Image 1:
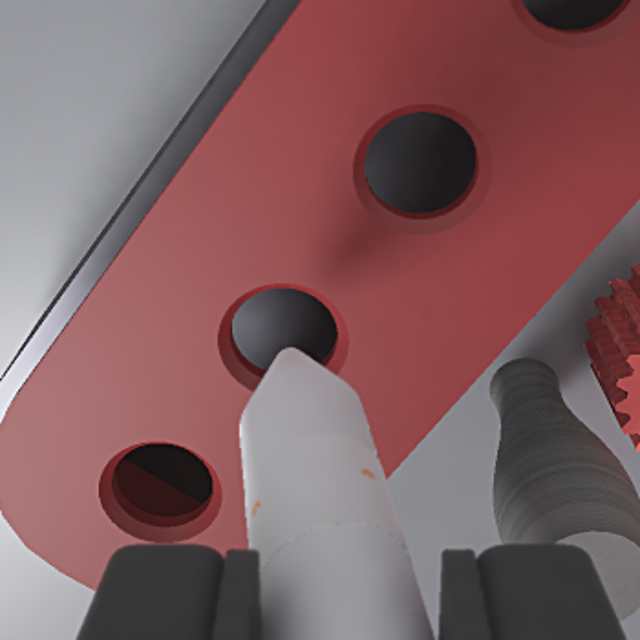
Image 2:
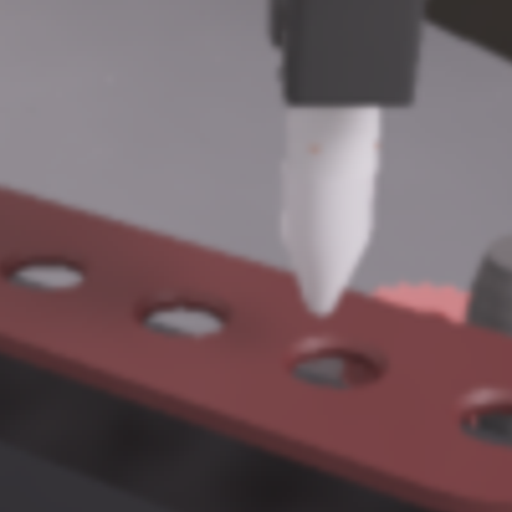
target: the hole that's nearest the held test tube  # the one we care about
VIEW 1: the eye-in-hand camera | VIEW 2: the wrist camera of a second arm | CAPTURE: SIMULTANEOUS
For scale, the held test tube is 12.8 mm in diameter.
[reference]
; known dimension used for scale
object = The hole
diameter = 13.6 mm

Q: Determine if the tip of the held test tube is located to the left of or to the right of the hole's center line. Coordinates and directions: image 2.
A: left
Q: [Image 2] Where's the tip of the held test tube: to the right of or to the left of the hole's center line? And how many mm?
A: left, 3 mm
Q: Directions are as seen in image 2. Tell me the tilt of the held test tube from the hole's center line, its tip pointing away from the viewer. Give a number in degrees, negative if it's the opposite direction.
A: -10
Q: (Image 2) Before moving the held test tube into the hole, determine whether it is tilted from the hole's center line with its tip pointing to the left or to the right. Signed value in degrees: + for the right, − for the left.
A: 1
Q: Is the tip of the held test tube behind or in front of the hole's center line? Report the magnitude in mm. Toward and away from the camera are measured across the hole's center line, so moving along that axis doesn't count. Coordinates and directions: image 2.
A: behind, 1 mm
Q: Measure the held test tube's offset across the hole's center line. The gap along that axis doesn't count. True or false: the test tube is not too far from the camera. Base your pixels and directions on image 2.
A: False
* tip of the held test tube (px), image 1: [289, 359]
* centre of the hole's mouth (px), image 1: [283, 342]
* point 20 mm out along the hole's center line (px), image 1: [270, 452]
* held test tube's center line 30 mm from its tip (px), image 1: [332, 575]
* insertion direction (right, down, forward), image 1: [0.00, -0.29, 0.96]
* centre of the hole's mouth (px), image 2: [335, 361]
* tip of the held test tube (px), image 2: [320, 310]
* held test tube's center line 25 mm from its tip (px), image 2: [331, 141]
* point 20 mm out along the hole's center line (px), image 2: [346, 239]
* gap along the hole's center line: 8 mm
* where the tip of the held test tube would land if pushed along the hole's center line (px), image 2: [316, 357]
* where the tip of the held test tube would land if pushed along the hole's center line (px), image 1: [293, 322]
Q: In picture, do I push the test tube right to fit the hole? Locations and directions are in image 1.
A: No
